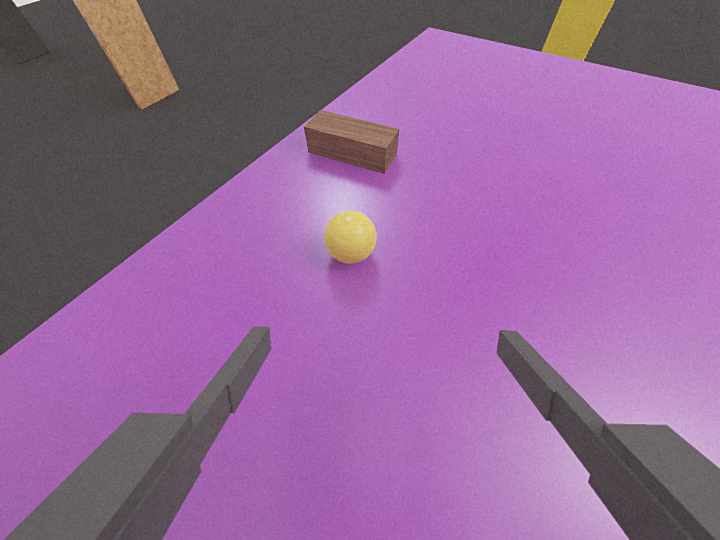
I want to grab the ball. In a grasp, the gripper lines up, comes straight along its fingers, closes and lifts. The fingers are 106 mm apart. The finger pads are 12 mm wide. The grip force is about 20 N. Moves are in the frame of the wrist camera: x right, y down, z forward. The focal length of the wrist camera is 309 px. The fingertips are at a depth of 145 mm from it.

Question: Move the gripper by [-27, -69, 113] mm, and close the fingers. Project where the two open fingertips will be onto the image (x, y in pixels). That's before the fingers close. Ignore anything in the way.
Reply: [277, 225] and [404, 226]

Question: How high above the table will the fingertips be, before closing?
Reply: 33 mm

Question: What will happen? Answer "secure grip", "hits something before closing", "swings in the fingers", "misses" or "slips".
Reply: secure grip
